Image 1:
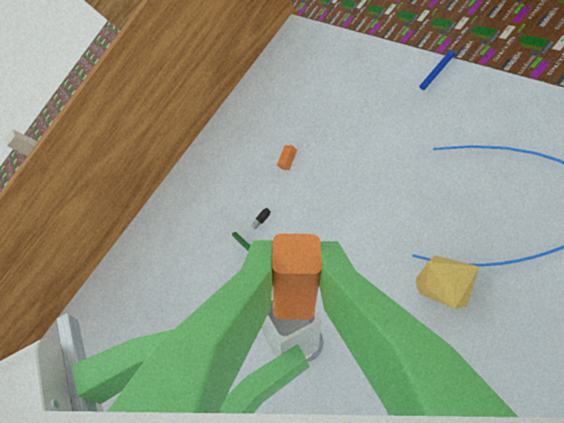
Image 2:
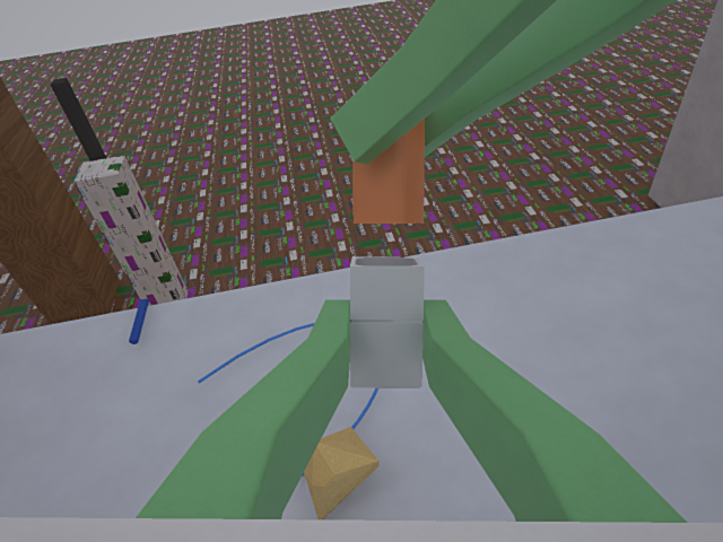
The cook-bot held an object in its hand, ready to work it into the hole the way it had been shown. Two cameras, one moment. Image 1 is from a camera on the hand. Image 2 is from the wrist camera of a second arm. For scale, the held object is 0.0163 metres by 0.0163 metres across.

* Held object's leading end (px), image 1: (293, 300)
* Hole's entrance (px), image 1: (289, 312)
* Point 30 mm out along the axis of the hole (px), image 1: (289, 275)
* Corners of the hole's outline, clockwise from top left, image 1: (262, 304), (297, 287), (317, 319), (281, 339)
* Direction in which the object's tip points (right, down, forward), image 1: [-0.01, 0.66, 0.75]
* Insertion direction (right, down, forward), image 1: [0.02, 0.64, 0.77]
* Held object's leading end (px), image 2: (388, 223)
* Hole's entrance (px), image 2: (385, 261)
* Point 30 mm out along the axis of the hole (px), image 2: (386, 153)
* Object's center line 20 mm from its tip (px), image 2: (389, 150)
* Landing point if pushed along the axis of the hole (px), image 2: (388, 260)
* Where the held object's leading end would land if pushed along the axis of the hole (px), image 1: (293, 312)
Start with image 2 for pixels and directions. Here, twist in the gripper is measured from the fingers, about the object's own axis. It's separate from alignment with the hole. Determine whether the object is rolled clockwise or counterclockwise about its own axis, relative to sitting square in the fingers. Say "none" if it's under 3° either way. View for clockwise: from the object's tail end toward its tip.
none
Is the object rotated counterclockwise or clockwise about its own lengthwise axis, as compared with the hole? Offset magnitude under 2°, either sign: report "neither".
Clockwise
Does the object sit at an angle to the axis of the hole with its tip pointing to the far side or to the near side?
Near side
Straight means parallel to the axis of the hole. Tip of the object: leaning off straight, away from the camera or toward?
Toward
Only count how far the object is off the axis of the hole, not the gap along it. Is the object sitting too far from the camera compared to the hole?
Yes
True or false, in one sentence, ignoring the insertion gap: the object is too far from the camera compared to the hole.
True, it is too far from the camera.
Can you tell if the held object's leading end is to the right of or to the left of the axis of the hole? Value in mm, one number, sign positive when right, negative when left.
0.8
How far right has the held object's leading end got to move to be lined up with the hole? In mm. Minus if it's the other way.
-0.8
